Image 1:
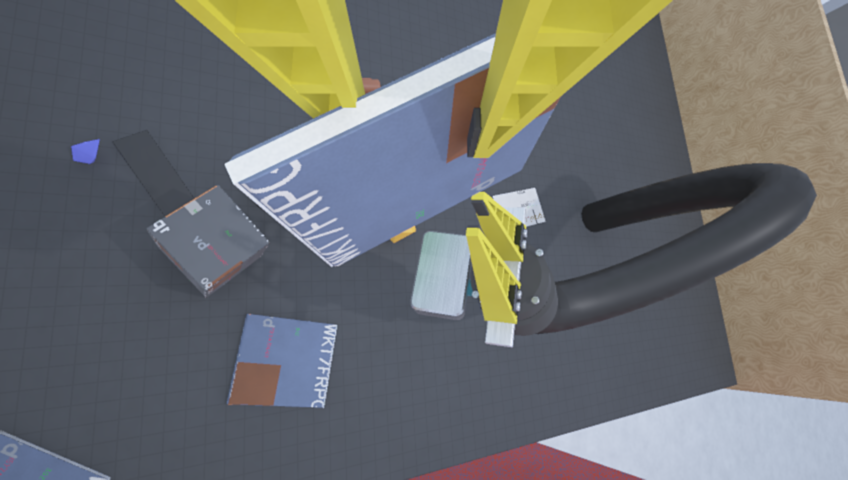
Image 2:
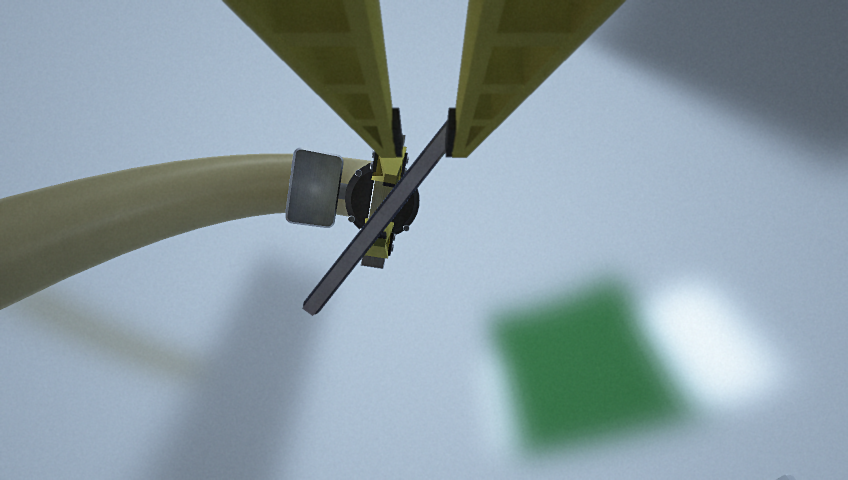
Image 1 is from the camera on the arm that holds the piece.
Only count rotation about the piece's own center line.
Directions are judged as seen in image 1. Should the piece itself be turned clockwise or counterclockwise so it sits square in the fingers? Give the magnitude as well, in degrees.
clockwise, 28.7°
